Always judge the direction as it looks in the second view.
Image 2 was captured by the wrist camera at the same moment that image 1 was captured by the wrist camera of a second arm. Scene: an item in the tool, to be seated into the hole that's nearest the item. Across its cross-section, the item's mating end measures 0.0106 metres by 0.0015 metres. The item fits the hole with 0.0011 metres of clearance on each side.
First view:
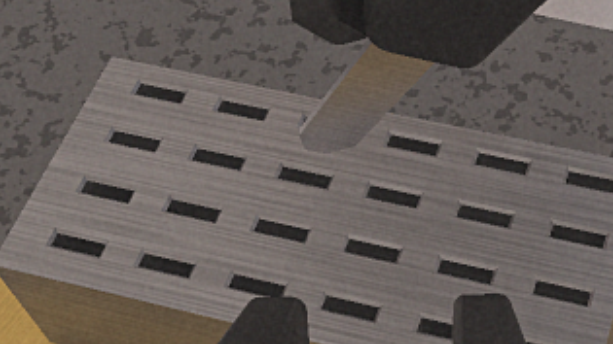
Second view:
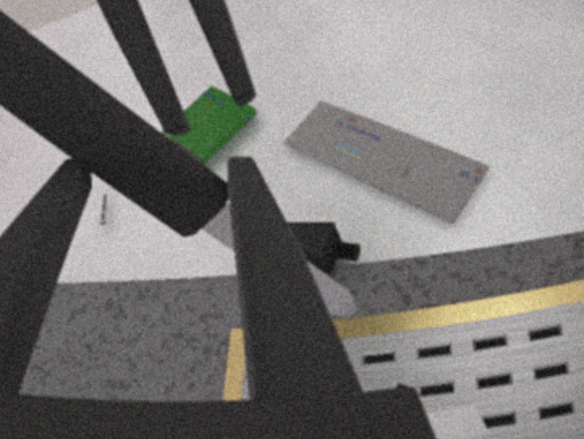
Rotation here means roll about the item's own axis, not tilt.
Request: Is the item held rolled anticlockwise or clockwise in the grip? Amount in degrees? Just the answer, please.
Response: clockwise, 6 degrees
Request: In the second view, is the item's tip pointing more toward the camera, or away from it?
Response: away
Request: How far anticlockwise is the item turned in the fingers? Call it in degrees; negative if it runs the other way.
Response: -6
